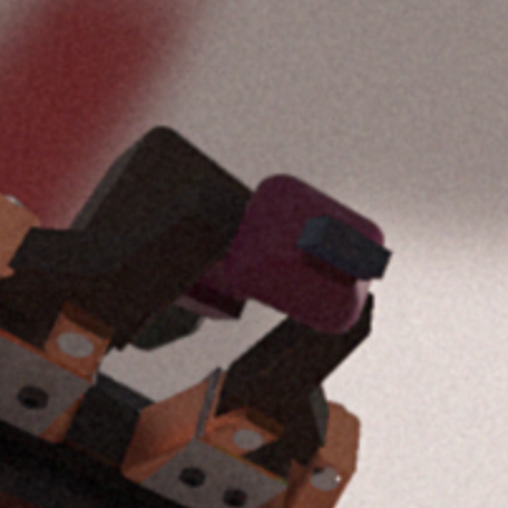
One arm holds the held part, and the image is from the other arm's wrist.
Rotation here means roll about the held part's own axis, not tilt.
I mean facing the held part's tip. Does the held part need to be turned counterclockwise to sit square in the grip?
no
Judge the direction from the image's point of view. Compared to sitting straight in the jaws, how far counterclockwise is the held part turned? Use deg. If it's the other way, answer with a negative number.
9
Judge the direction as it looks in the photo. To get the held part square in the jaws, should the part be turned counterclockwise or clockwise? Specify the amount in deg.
9° clockwise
